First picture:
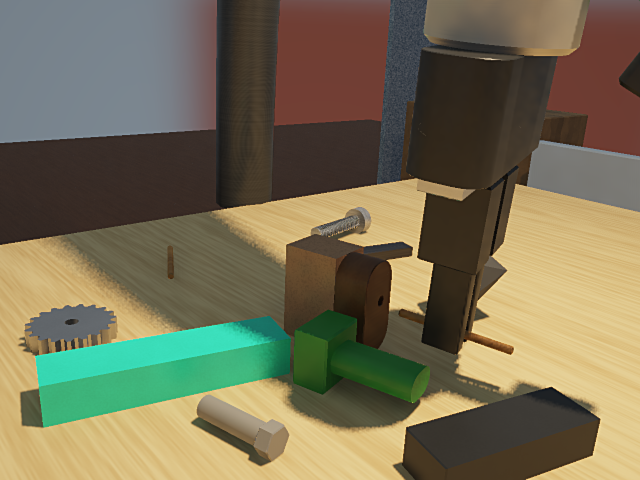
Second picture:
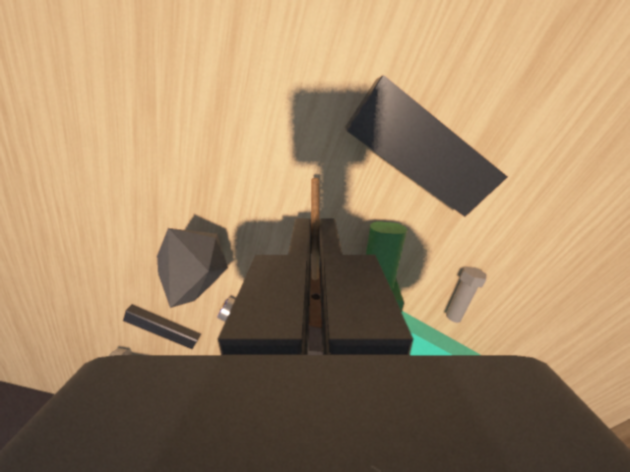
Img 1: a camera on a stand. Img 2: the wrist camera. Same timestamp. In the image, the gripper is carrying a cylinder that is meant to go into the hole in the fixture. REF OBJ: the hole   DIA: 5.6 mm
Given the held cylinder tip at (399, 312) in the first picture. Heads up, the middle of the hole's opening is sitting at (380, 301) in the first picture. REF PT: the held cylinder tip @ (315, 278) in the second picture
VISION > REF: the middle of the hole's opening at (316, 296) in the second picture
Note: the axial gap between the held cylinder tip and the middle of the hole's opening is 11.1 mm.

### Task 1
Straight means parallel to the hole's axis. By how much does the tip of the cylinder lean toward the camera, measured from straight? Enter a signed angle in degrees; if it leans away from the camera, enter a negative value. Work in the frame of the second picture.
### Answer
4°

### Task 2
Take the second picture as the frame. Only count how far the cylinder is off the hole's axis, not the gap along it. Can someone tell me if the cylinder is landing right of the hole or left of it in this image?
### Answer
It's landing left of it.

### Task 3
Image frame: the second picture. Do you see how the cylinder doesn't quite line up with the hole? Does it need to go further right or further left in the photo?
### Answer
It needs to go further right.

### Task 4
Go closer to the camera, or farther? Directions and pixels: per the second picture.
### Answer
Closer.

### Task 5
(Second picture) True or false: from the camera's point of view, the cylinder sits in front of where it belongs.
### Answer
False

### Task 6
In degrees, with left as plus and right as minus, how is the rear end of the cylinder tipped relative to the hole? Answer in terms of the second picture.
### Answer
+5°

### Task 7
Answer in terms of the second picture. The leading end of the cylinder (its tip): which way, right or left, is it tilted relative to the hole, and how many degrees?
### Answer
Right, 5°
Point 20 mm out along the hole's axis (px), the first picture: (413, 311)
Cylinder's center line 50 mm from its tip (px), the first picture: (490, 343)
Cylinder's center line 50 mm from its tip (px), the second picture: (315, 199)
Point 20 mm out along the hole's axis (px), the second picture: (319, 270)
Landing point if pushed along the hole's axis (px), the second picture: (313, 292)
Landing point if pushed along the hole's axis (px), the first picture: (382, 306)

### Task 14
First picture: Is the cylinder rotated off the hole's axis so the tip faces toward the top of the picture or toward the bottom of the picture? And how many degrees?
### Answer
Up, 1 degree
